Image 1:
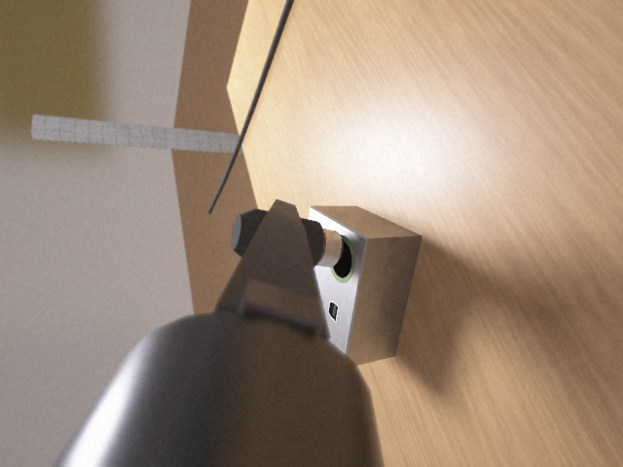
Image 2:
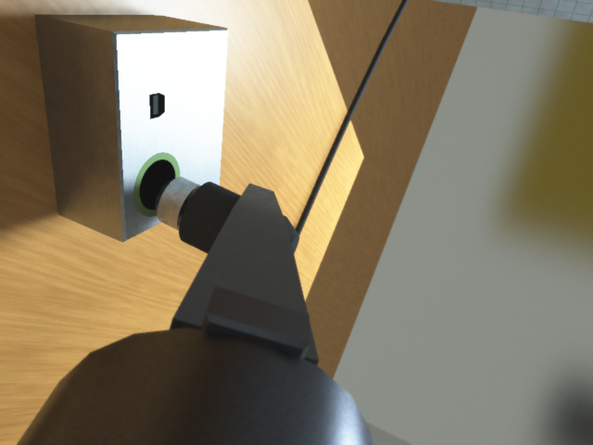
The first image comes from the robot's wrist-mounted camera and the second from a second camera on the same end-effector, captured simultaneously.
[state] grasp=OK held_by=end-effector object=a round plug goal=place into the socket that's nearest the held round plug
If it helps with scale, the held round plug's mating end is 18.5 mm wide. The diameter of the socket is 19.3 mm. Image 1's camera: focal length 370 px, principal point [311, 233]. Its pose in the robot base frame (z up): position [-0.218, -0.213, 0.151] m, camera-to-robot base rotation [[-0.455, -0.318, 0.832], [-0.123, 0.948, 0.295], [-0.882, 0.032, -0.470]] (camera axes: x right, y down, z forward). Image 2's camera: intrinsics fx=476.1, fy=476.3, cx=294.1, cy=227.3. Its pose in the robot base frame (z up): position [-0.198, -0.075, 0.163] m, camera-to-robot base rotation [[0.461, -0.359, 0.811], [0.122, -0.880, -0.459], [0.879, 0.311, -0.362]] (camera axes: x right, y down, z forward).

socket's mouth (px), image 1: [341, 258]
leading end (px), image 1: [336, 249]
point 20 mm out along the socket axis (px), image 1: [305, 261]
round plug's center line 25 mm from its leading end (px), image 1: [291, 241]
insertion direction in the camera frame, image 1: [0.88, -0.03, 0.47]
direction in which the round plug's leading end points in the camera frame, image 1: [0.89, 0.17, 0.42]
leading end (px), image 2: [166, 196]
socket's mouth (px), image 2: [158, 184]
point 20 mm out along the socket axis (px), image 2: [202, 200]
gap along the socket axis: 2.4 mm
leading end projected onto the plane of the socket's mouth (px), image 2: [161, 194]
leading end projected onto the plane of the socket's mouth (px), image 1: [341, 249]
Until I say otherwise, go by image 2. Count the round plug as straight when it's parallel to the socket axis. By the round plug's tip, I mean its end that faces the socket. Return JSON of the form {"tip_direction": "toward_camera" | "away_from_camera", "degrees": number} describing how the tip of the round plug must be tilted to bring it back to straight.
{"tip_direction": "away_from_camera", "degrees": 11}
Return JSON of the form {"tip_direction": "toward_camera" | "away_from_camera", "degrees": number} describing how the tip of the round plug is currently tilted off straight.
{"tip_direction": "toward_camera", "degrees": 11}
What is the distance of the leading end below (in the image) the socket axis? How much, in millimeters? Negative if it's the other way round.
3.1
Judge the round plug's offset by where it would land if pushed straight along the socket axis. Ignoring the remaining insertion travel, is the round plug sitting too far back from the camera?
Yes.
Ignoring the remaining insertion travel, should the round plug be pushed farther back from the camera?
No.
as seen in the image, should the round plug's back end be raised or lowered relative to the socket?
it should be raised.
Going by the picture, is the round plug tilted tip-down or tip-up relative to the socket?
tip-up
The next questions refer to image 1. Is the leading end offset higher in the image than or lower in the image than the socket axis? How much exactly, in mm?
4.7 mm higher
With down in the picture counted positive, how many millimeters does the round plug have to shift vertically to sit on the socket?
4.7 mm
